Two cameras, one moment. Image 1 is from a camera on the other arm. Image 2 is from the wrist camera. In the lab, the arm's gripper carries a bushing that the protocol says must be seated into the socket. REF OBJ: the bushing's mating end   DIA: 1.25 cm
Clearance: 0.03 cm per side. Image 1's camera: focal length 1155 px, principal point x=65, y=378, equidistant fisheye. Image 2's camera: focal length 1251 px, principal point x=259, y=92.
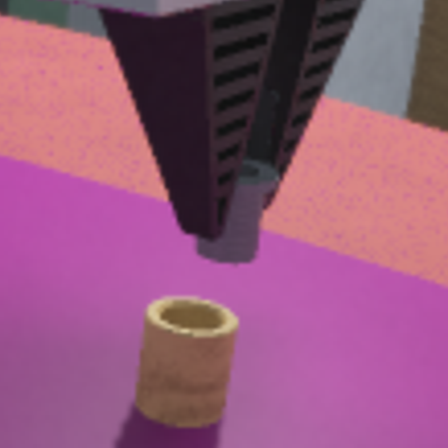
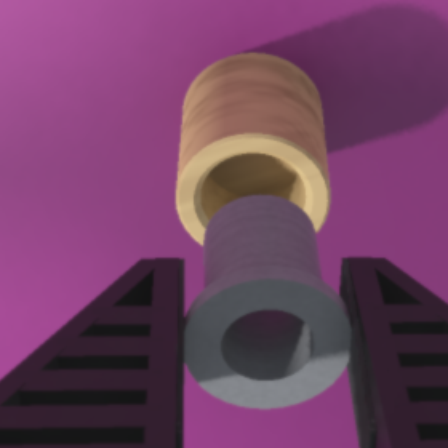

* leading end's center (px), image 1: x=225, y=251
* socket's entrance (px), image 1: x=192, y=315
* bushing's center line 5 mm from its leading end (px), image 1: x=228, y=227
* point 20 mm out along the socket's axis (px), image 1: x=204, y=222
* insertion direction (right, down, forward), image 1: [-0.08, 0.89, 0.46]
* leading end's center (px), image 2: x=259, y=241
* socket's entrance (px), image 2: x=253, y=201
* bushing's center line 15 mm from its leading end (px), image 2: x=266, y=332
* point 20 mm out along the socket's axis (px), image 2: x=254, y=306
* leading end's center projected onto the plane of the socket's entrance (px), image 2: x=258, y=162
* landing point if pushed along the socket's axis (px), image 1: x=215, y=324

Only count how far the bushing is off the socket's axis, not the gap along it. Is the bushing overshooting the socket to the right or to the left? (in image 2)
right

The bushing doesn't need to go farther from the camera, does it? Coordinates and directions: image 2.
Yes, it does.

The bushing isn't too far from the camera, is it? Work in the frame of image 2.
No, it isn't.

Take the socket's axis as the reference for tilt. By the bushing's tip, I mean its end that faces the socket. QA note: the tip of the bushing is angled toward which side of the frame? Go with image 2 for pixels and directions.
Left

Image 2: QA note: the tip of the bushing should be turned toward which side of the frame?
Right

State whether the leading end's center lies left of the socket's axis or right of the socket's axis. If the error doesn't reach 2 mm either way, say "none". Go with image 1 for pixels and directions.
right

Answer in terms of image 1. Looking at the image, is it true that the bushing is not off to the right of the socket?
No

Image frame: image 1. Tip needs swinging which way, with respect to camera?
Toward the camera.
